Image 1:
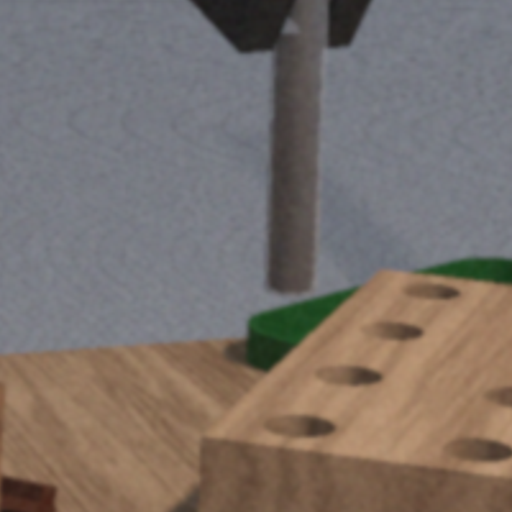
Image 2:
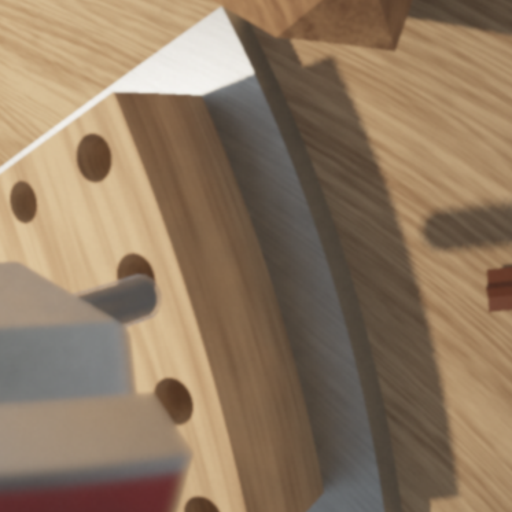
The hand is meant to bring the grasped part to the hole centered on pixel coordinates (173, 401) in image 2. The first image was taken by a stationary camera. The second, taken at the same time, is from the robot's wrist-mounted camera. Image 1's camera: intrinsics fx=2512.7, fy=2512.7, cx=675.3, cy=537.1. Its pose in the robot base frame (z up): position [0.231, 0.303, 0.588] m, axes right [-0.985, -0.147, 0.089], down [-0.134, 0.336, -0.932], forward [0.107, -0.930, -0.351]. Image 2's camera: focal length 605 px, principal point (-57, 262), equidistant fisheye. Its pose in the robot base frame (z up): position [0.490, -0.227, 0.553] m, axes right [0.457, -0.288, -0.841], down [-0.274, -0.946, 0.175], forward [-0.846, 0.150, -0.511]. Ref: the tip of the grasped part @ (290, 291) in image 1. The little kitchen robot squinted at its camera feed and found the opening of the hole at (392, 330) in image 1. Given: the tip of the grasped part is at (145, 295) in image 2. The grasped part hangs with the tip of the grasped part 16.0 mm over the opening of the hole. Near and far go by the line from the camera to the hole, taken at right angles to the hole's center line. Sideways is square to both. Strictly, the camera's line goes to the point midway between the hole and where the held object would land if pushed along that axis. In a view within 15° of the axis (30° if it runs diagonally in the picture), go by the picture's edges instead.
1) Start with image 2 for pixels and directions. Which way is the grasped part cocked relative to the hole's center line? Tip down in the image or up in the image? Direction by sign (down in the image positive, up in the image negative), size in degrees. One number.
0
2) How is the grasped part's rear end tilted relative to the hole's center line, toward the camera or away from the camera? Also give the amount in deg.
0 deg
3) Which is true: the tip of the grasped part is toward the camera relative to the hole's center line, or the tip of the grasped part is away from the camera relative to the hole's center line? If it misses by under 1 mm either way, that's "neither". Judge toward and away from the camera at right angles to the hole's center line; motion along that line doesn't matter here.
Toward
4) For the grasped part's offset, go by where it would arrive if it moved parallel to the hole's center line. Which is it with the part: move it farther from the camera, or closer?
Move it farther from the camera, 21 mm.
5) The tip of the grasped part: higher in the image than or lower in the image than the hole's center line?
Higher
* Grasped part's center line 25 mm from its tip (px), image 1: (294, 181)
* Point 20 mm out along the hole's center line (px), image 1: (396, 249)
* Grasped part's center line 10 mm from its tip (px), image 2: (120, 304)
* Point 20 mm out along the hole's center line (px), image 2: (129, 425)
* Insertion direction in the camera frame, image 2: [0.84, -0.17, 0.51]
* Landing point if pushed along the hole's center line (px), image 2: (181, 283)
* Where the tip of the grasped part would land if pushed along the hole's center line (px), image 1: (287, 359)
